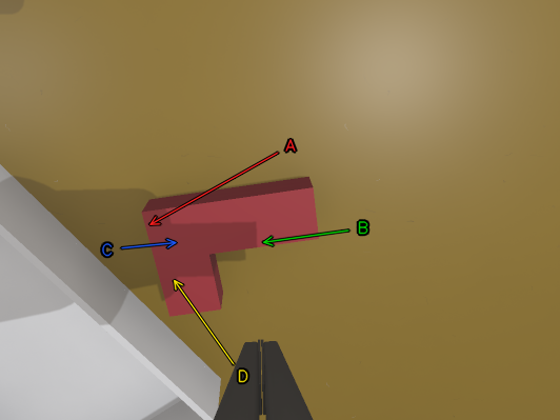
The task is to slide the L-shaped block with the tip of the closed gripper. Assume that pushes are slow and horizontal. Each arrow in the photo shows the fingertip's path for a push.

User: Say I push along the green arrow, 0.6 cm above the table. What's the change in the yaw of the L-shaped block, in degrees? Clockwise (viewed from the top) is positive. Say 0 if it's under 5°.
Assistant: 0
